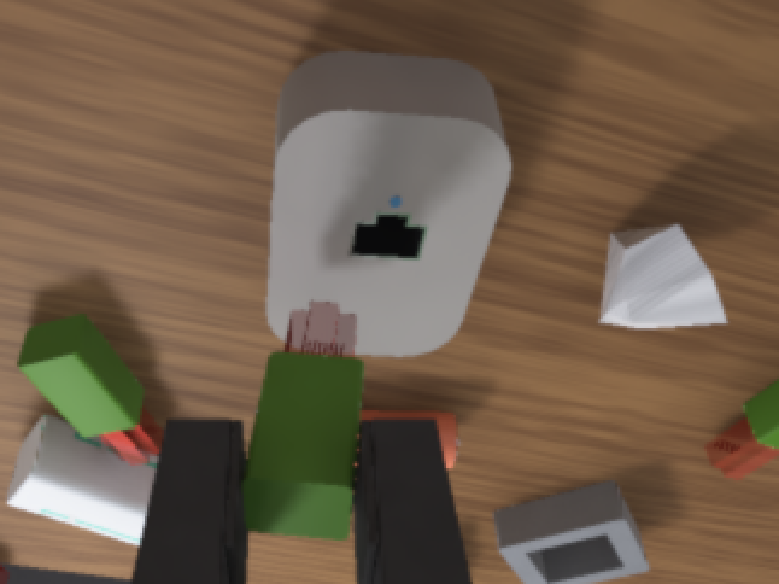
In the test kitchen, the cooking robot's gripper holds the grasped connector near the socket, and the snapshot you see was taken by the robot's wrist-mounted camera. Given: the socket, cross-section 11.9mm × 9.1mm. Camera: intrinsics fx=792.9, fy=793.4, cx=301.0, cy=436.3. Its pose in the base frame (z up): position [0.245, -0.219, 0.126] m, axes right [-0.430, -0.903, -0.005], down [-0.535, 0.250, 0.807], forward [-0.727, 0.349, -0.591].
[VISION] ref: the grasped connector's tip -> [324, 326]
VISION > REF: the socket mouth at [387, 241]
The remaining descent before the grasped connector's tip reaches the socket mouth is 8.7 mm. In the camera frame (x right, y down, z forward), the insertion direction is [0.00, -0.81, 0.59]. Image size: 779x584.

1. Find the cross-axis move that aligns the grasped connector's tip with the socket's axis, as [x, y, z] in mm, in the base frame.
[6.2, -15.0, 0.0]
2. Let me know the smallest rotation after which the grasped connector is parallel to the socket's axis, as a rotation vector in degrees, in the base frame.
[2, -10, 0]
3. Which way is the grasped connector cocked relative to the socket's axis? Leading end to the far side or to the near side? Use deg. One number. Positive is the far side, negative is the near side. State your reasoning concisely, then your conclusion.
If it were straight, the grasped connector would be seen about 46° from end-on
It's seen about 38° from end-on
Its tail end leans 46 - 38 = 8° to the near side, so its leading end points to the far side
Final answer: 8
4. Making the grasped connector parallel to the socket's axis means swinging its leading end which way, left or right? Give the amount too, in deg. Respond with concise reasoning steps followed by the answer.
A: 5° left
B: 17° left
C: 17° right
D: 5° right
Leading end at [324, 326]
30 mm back along its center line: [306, 446]
If it were straight, that would be at [326, 464]
The difference has a component of 17.7 px left
At about 6.43 px/mm, that's 17.7 / 6.43 = 2.8 mm
Its tail end leans asin(2.8 / 30) = 5° that way, so its leading end points right
Final answer: A
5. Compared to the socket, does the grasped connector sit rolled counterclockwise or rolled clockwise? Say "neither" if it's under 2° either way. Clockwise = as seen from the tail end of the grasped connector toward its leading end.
Counterclockwise
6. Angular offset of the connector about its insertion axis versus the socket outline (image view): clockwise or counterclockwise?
counterclockwise
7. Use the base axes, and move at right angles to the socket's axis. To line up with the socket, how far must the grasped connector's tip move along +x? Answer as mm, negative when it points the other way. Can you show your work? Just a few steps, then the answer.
Move right ≈ 11.9 mm, along [-0.34, -0.94, 0.00]
Move to the far side ≈ -11.0 mm, along [-0.94, 0.34, 0.00]
x: 11.9 × -0.34 + -11.0 × -0.94 = 6.3 mm
Final answer: 6.3
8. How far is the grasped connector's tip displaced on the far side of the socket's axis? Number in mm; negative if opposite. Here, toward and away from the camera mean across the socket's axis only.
11.0
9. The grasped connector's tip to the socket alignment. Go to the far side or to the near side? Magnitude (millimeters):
Near side, 11.0 mm
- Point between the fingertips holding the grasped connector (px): [301, 466]
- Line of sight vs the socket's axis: 40°
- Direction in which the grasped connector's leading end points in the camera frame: [0.11, -0.71, 0.70]
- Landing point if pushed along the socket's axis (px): [323, 292]
